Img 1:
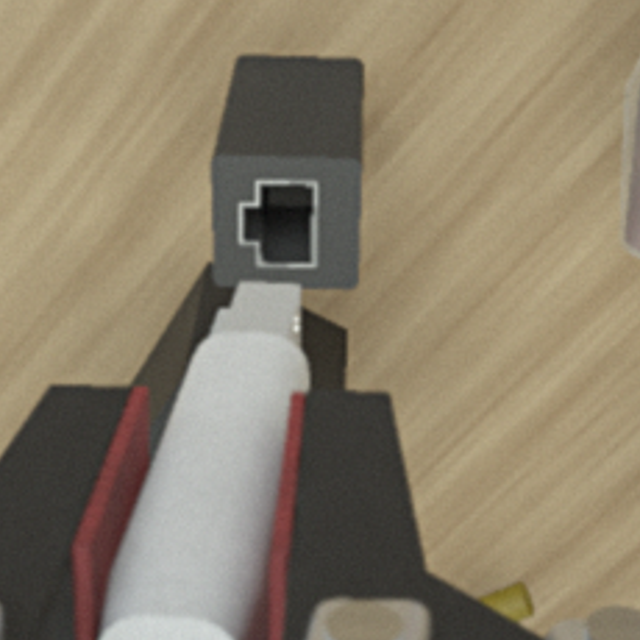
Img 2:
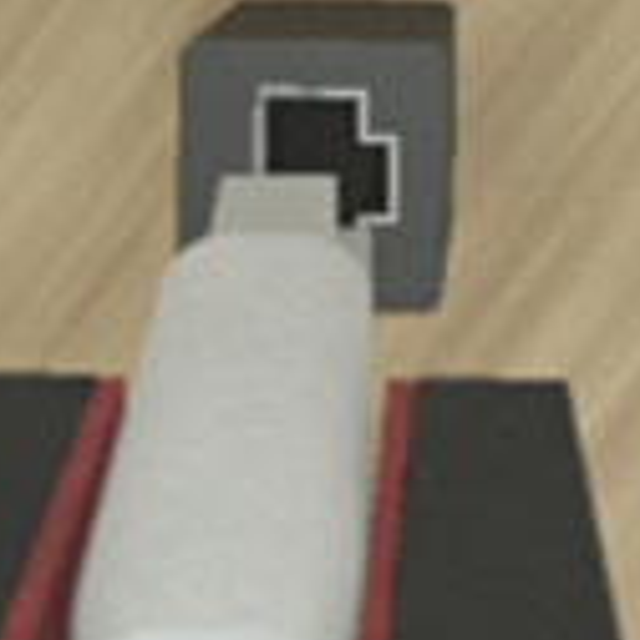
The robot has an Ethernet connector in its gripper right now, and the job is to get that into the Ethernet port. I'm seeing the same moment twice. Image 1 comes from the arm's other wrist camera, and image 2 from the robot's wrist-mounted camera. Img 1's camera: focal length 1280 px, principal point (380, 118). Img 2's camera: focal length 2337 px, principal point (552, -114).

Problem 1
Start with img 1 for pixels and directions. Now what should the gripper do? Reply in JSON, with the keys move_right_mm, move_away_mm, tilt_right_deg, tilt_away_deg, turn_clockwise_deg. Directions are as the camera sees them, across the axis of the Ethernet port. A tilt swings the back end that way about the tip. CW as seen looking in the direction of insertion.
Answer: {"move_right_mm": 0.4, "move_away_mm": 1.1, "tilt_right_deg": 4, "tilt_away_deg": 8, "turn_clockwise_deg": 0}
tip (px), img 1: (270, 330)
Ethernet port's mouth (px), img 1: (286, 224)
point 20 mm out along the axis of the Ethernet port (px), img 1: (275, 315)
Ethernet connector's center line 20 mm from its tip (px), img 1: (243, 427)
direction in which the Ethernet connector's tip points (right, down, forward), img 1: [0.04, -0.30, 0.95]
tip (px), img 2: (279, 266)
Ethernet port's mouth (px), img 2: (310, 177)
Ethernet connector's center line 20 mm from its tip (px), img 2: (260, 403)
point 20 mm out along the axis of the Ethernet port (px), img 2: (282, 233)
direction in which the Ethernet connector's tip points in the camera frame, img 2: [-0.07, -0.20, 0.98]
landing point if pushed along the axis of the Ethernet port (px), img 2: (314, 193)
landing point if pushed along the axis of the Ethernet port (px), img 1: (284, 216)
